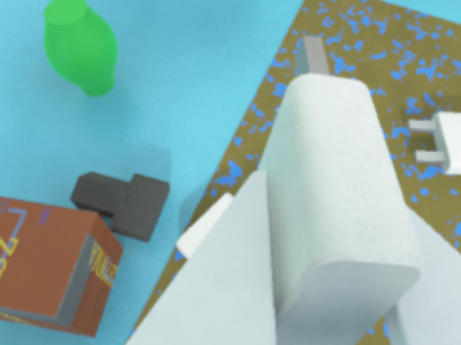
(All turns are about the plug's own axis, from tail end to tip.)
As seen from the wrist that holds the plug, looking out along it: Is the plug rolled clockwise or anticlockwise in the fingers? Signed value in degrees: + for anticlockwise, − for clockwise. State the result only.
-11.8
